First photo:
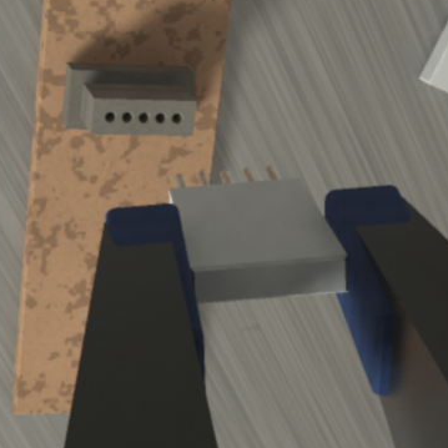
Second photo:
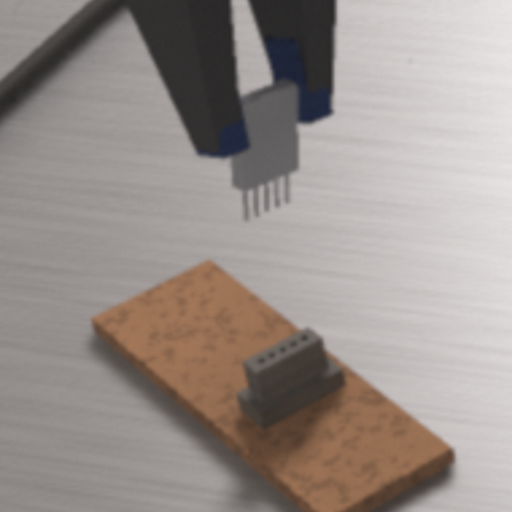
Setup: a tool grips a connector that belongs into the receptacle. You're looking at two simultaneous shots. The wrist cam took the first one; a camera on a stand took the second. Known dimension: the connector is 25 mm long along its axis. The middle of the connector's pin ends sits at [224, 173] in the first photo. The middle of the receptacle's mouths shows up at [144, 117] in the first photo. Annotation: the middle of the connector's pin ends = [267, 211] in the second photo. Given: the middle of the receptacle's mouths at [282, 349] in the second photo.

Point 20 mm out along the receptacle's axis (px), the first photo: [183, 167]
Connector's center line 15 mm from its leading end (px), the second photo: [264, 141]
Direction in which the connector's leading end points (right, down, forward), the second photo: [-0.04, 0.92, 0.40]
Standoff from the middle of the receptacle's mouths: 36 mm
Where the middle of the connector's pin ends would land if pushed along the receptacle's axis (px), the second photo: [299, 359]
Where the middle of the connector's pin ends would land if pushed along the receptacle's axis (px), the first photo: [144, 81]
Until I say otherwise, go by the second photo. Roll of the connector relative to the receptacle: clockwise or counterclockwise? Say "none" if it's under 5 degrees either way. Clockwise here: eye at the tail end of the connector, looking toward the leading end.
Counterclockwise
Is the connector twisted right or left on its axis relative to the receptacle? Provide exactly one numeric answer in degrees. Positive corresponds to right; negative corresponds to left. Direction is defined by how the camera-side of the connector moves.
10
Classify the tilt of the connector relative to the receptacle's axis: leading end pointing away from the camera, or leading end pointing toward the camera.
Toward
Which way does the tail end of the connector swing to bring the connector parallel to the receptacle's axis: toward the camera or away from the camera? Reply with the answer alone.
Toward
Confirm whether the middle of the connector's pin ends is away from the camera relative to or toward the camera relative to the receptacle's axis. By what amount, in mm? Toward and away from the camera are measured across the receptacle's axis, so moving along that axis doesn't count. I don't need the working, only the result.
Toward, 5 mm
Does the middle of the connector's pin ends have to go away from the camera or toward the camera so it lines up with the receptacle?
Away
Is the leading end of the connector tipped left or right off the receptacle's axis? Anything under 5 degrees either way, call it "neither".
Left
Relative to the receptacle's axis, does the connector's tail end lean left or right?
Right
